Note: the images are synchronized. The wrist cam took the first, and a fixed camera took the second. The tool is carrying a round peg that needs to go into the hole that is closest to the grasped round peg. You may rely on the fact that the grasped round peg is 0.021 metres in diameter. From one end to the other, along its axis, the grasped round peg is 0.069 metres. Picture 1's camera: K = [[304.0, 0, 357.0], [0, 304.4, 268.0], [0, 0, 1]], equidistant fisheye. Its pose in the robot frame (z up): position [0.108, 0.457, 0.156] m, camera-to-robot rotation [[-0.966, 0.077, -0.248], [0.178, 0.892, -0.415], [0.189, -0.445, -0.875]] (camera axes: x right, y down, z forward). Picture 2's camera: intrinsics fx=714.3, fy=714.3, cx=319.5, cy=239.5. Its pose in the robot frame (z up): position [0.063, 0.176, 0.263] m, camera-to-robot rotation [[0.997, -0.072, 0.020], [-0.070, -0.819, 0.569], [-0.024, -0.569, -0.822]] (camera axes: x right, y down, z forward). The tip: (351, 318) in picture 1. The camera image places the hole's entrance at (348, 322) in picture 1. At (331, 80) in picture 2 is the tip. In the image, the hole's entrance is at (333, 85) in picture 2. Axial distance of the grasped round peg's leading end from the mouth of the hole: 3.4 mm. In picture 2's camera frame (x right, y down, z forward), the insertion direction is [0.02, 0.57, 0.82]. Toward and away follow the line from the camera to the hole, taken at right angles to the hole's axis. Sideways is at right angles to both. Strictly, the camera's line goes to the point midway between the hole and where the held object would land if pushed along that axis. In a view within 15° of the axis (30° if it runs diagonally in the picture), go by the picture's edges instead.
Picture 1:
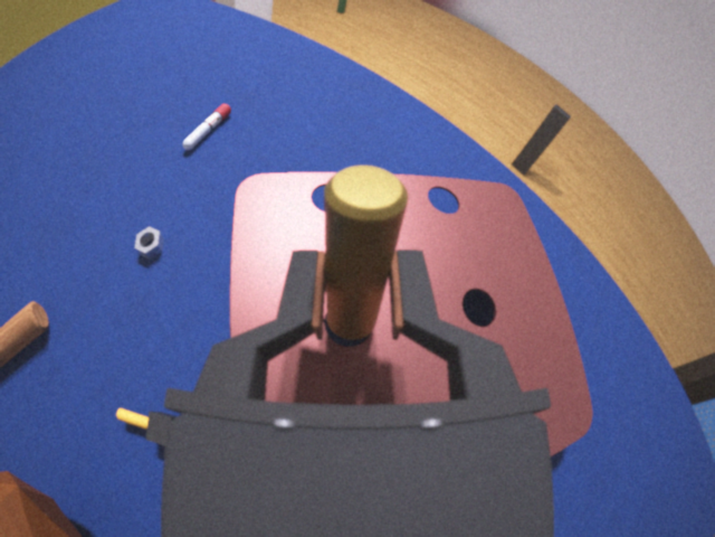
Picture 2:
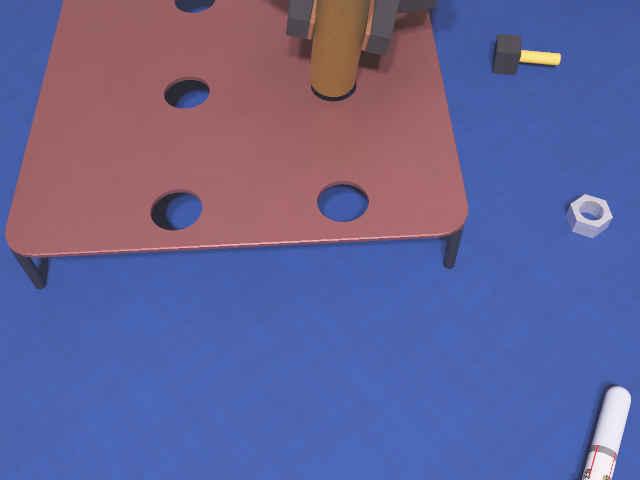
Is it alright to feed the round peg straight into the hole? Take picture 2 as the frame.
No. Swing the round peg's tail end 6° to the left and 11° away from the viewer, pivoting on its tip. Shift the round peg 0.8 mm to the right and 0.7 mm away from the viewer. Then guide it straight in.
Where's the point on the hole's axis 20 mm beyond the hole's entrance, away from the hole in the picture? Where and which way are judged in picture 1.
(357, 307)
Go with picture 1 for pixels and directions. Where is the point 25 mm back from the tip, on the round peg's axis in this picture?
(355, 286)
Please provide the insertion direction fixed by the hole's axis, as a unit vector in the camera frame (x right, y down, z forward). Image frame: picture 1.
[-0.19, 0.45, 0.88]
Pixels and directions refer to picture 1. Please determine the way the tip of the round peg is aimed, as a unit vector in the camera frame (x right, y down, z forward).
[-0.07, 0.60, 0.80]
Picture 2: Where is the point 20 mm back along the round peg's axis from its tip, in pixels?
(336, 52)
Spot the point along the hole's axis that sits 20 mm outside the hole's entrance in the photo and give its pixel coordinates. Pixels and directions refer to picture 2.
(333, 51)
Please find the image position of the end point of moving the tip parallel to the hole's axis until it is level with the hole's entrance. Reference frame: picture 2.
(332, 86)
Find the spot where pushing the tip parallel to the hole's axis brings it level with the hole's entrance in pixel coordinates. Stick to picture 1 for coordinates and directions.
(350, 321)
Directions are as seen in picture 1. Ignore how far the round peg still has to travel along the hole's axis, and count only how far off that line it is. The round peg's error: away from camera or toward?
Away from the camera.
